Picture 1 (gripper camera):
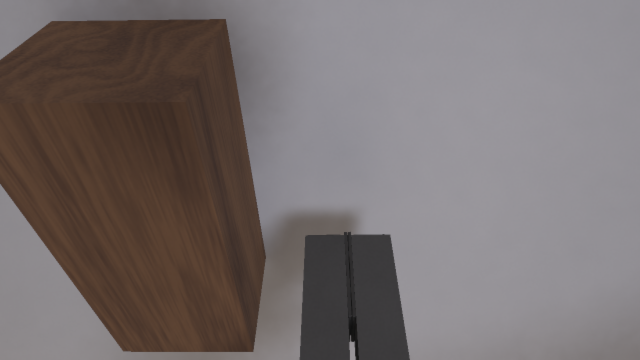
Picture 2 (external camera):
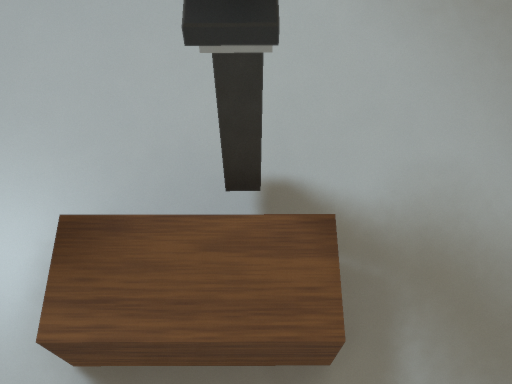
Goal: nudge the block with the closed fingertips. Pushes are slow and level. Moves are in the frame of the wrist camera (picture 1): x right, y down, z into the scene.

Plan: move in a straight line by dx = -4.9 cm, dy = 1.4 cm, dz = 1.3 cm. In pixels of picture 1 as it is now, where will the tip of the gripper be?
[213, 277]

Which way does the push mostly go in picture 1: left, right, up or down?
left

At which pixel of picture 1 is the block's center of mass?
[166, 210]

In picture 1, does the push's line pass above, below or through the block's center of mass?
Below it

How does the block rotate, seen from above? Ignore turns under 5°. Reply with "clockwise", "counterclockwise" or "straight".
clockwise

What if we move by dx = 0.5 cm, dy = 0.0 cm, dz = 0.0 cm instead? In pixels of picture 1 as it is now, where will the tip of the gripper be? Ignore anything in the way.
[361, 245]

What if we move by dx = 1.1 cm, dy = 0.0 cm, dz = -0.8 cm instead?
[383, 249]

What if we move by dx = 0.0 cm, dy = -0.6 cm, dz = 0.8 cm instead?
[344, 225]
